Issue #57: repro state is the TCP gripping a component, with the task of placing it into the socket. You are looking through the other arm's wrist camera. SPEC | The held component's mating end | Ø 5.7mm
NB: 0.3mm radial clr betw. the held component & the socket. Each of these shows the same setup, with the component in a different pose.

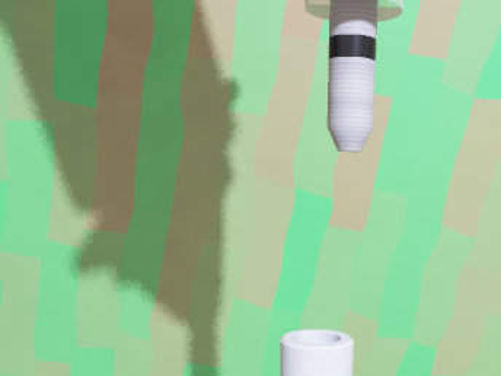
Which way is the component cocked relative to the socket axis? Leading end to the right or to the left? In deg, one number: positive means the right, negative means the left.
0
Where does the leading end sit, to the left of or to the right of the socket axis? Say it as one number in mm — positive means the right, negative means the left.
3.6

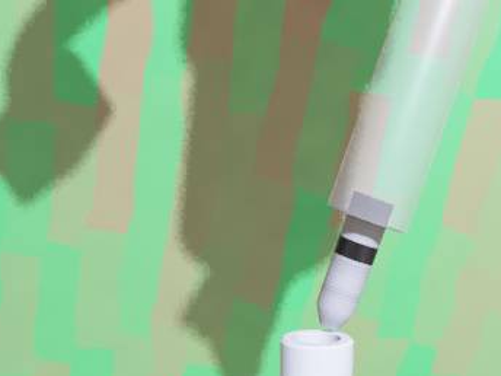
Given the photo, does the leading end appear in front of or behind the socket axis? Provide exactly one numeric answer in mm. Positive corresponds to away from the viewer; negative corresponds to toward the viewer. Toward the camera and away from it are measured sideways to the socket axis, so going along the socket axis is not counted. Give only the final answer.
4.2
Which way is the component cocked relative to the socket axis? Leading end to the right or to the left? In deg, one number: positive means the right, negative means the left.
-18
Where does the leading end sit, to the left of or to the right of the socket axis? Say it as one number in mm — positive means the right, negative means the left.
1.7

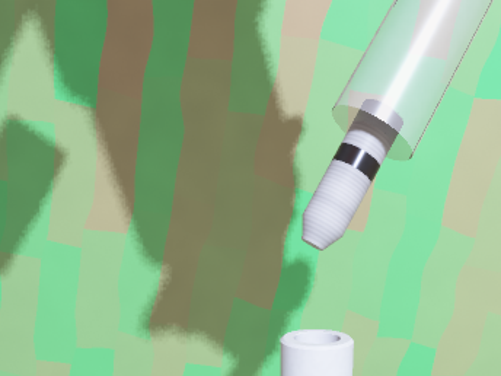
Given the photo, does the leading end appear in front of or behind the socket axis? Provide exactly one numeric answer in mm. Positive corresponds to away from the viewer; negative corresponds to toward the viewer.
-3.1
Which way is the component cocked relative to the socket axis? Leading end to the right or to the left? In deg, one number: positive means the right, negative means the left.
-27
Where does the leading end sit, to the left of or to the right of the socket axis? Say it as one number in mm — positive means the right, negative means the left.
-0.9

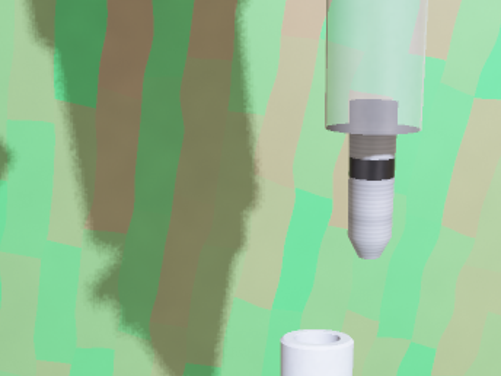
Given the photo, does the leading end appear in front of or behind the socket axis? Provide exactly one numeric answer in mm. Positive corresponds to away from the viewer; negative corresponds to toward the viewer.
0.1
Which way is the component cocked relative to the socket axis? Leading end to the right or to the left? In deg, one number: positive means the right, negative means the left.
1
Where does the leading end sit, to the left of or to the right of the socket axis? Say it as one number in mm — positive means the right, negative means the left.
6.6

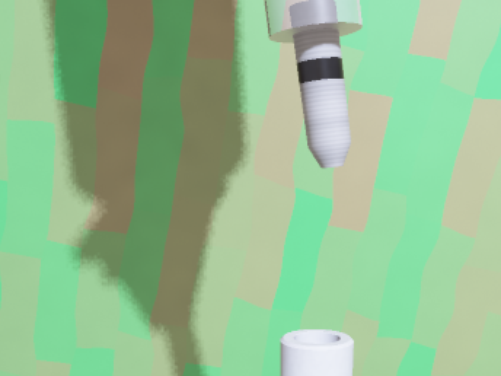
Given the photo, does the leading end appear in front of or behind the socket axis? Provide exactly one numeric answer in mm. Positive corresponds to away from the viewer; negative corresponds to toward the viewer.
3.3
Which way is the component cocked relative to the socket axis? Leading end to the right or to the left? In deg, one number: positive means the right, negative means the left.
9
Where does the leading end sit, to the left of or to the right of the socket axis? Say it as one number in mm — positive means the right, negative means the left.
1.5

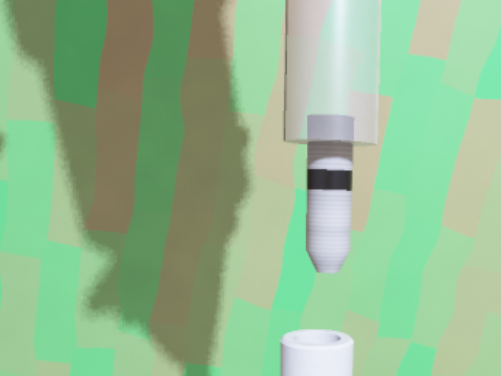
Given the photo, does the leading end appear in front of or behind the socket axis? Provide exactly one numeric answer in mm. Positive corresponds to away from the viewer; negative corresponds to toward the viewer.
-1.3
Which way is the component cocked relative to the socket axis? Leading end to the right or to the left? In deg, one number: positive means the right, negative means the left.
0
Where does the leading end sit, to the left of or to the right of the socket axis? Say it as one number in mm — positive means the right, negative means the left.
1.2

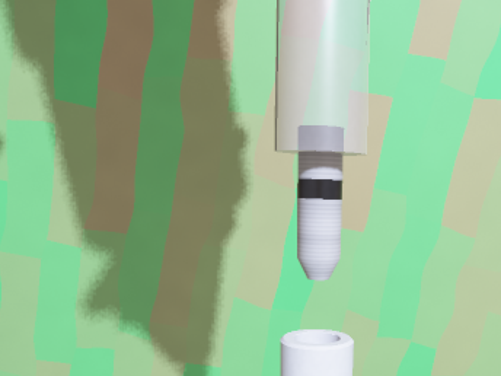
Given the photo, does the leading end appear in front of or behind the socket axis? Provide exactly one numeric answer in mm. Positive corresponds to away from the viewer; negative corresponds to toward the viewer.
0.0
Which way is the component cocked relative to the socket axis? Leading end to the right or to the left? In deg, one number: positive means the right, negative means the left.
0
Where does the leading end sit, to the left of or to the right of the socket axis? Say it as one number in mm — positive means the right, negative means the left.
0.0

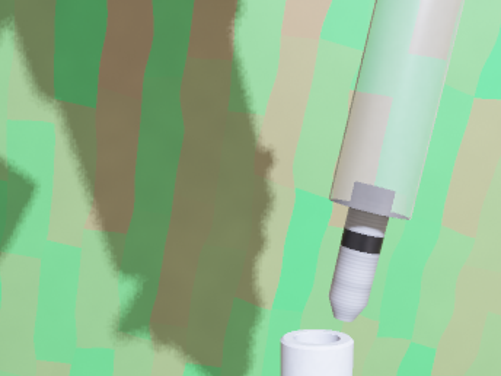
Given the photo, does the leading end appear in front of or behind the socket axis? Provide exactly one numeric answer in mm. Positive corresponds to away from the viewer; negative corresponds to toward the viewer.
5.1
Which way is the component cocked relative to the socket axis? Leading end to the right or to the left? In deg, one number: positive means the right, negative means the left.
-11
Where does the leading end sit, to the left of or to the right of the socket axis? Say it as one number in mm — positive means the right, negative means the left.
3.6
